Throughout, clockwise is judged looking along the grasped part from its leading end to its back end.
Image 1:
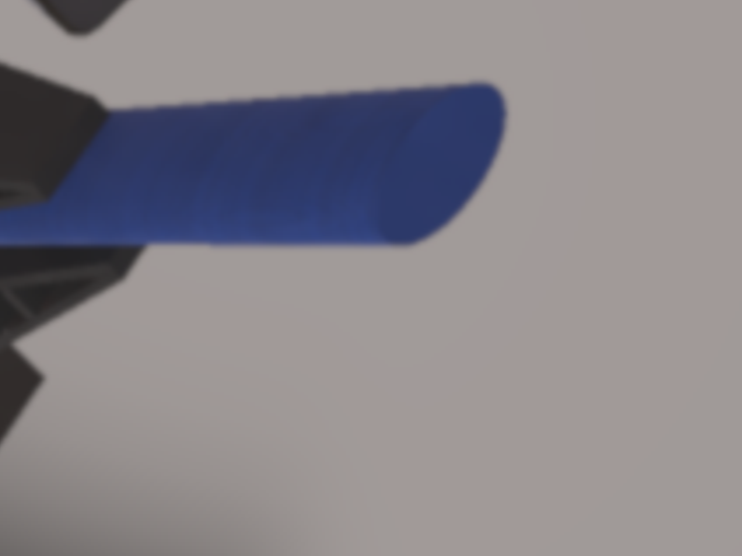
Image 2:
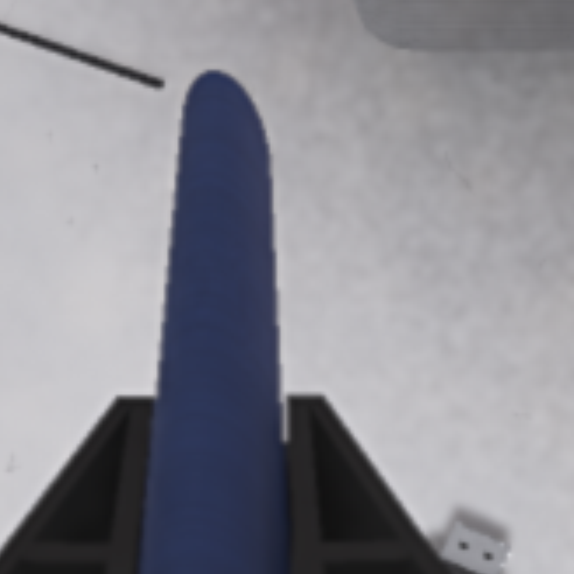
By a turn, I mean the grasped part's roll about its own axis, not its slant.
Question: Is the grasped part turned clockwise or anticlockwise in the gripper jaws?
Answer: Clockwise
